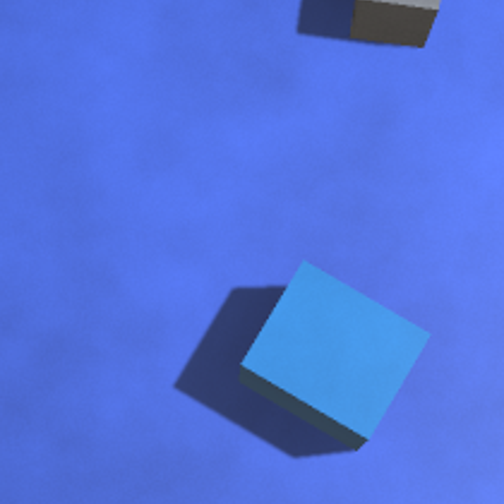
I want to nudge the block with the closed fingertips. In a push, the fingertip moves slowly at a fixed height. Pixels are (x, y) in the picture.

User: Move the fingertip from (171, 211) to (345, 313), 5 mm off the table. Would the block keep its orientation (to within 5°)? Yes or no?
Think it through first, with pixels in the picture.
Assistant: In the picture, it goes mostly right.
The center of mass is at (331, 358). Projected to the push's height, it's at (327, 364).
The push's line passes above the center of mass.
Pushing right, above the center of mass, turns it clockwise.
Answer: No
